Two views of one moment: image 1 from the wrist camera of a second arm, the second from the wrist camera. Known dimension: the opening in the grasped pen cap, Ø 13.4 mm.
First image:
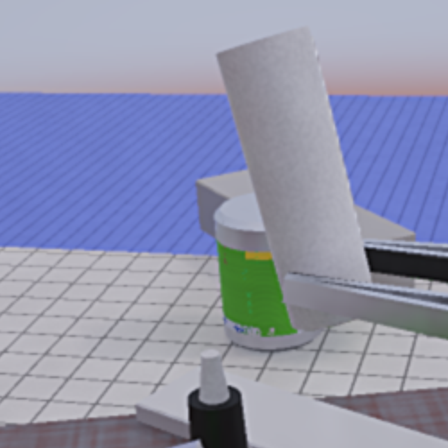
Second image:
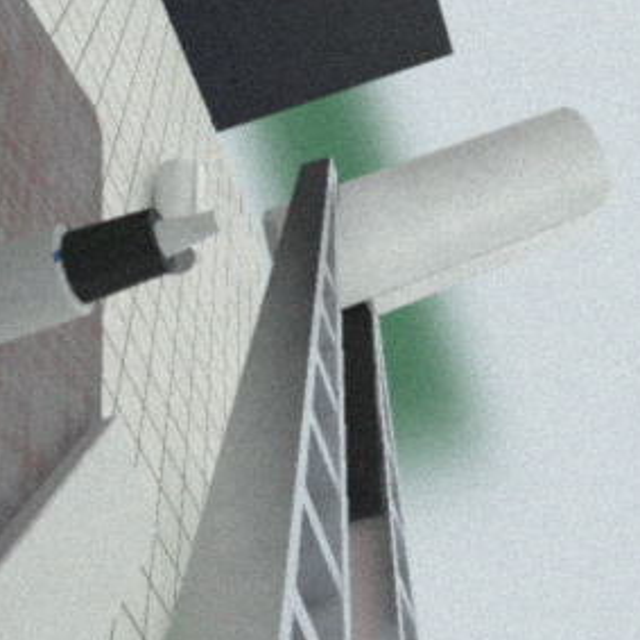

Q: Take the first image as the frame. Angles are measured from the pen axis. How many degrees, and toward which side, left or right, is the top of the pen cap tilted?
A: 13 degrees, left

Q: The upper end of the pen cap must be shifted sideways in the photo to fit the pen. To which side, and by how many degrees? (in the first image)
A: Right, 13°

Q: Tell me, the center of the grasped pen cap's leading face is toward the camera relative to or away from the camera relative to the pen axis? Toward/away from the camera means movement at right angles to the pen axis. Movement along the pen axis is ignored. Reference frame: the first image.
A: Toward

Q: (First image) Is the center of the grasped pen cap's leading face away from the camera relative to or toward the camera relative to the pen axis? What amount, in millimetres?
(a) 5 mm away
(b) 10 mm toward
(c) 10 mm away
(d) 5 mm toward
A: b

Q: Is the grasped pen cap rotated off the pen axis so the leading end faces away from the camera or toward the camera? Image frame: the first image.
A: Toward

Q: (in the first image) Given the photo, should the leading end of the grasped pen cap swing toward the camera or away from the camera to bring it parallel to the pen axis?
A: Away
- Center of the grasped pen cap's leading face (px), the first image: [334, 315]
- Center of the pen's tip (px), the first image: [210, 353]
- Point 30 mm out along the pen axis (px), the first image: [195, 199]
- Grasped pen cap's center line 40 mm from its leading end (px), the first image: [273, 82]
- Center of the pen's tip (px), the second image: [218, 220]
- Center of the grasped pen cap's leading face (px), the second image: [281, 267]
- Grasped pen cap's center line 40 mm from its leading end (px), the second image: [539, 171]
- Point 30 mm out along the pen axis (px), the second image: [396, 160]
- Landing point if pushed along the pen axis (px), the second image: [203, 294]
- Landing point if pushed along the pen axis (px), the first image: [335, 371]

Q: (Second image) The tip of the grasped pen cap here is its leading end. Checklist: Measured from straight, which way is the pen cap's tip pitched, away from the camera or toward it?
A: The tip is pitched 17° toward the camera.

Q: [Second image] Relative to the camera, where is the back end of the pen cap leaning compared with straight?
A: Away from the camera

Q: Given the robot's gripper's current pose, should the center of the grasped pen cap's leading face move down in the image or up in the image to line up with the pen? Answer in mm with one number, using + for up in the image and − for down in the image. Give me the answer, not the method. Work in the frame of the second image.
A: 9
